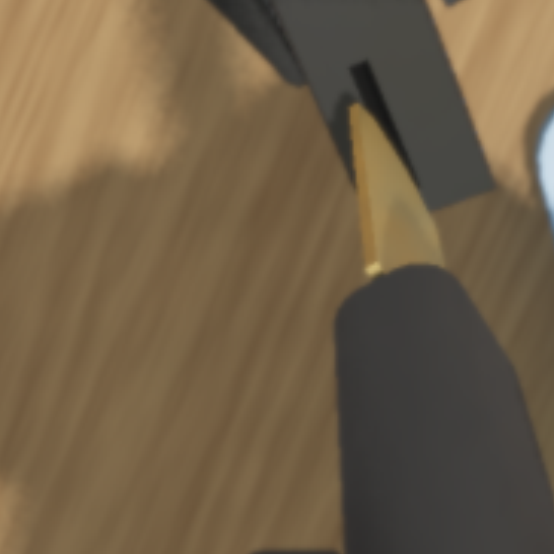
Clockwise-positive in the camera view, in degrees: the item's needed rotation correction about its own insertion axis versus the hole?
9°
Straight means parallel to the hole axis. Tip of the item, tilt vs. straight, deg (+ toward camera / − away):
-8°
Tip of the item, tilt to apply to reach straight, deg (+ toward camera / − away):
8°
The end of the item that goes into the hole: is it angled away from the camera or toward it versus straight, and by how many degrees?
Away from the camera, 8°
